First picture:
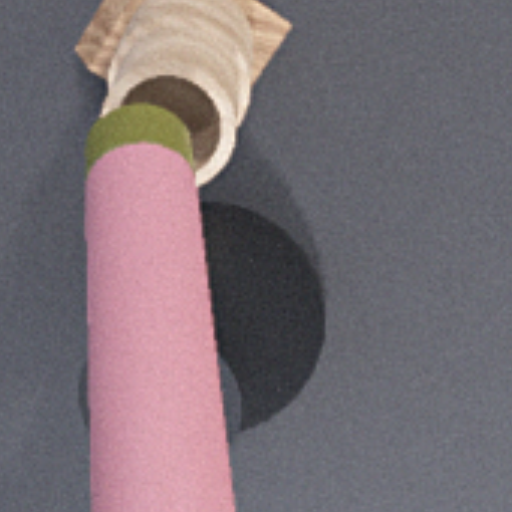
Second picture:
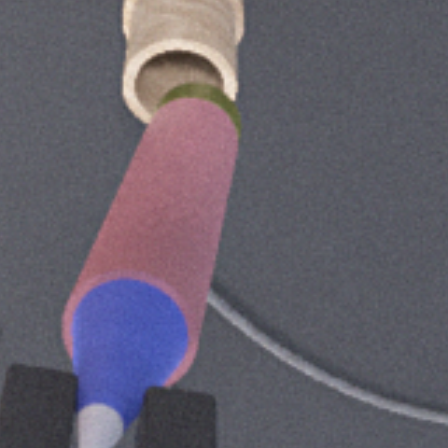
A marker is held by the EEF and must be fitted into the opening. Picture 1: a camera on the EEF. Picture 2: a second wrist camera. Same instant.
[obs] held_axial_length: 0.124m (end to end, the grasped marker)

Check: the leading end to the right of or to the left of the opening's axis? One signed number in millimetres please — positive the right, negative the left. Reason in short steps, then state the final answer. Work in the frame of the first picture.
Leading end at [138, 145], opening at [168, 128]
Gap along the axis ≈ 11.5 mm
Pushed straight in, it lands at [144, 125]
Its miss has a component of 23.4 px to the left
Scale that way ≈ 5.41 px/mm
Offset = 23.4 / 5.41 = 4.3 mm
Answer: -4.3
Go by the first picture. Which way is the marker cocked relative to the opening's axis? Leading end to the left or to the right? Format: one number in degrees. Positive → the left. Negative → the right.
12
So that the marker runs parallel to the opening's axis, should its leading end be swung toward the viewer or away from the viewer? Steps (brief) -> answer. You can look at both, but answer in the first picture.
Leading end at [138, 145]
50 mm back along its center line: [151, 345]
If it were straight, that would be at [102, 257]
The difference has a component of 79.1 px away from the viewer
At about 6.15 px/mm, that's 79.1 / 6.15 = 12.9 mm
Its tail end leans asin(12.9 / 50) = 15° that way, so its leading end points toward the viewer
Answer: Away
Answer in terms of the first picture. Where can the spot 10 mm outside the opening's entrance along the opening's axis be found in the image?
[163, 145]
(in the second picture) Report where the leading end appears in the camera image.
[197, 123]
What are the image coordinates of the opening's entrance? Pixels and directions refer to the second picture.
[179, 87]
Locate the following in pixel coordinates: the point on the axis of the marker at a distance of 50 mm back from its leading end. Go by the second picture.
[168, 213]
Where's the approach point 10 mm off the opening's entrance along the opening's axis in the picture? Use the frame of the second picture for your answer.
[177, 114]
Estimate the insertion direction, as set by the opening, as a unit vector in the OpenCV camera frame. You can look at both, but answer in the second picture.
[0.08, -0.56, 0.83]
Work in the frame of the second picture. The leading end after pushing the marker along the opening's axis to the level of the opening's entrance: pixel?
[198, 91]
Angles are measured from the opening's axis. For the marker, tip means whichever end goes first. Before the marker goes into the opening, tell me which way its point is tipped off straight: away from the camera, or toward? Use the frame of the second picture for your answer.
Away
